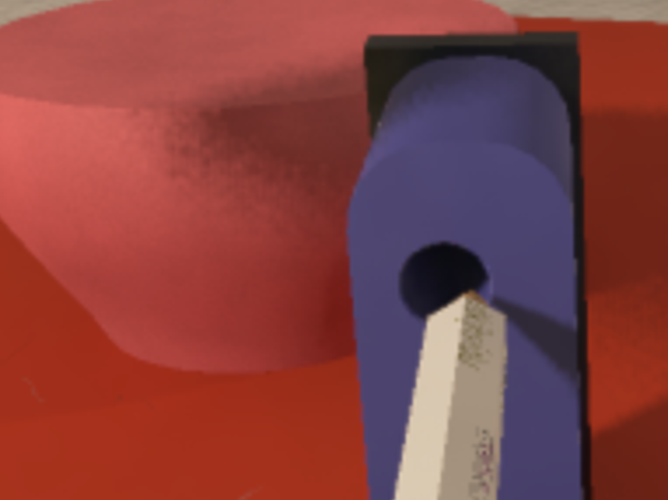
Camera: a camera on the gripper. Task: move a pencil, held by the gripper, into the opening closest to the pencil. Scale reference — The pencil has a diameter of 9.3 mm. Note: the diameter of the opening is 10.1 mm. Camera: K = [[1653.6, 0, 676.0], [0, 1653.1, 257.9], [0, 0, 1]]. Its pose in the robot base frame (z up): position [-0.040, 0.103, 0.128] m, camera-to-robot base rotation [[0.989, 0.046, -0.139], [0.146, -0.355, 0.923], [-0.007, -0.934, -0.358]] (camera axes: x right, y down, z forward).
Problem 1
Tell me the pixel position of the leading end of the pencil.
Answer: (473, 293)

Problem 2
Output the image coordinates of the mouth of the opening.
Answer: (445, 286)

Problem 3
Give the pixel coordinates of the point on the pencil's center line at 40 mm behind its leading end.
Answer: (452, 459)

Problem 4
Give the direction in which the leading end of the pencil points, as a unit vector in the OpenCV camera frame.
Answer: [-0.07, -0.36, 0.93]

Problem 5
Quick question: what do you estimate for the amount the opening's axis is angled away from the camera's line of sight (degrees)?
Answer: 22°

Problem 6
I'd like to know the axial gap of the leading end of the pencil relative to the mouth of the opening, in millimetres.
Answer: 2.0 mm

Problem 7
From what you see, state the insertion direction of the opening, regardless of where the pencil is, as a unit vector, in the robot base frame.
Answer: [-0.21, 0.98, 0.00]

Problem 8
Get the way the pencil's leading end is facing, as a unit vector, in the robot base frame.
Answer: [-0.21, 0.98, 0.00]

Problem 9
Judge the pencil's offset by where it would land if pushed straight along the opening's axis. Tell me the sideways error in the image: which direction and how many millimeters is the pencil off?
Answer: Right, 3.2 mm

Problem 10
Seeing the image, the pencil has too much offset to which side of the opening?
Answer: The right

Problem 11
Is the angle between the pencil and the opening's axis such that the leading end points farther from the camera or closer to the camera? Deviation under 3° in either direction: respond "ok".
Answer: ok

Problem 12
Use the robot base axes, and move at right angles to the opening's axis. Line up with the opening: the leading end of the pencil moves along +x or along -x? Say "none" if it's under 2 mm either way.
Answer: -x

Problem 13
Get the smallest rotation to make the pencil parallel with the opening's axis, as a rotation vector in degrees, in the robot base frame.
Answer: [0, 0, 0]

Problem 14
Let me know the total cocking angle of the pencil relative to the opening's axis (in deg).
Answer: 0°
